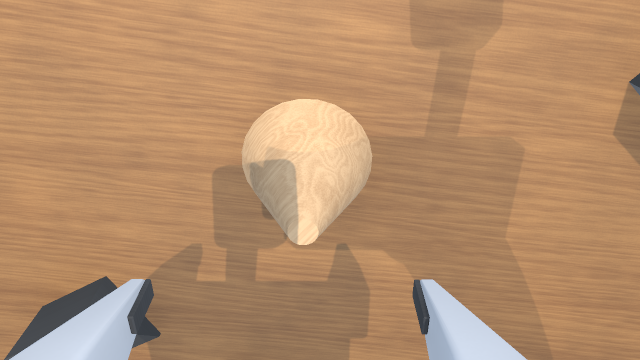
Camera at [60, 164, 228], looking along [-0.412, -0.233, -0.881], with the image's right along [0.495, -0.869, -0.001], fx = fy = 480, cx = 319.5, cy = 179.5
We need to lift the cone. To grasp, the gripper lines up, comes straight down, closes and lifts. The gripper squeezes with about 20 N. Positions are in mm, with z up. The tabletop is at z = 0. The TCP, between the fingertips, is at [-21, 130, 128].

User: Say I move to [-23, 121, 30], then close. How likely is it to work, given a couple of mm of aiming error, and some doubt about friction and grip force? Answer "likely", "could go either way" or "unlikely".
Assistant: unlikely

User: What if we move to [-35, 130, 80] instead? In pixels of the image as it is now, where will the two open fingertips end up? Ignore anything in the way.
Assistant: [179, 225] and [368, 225]
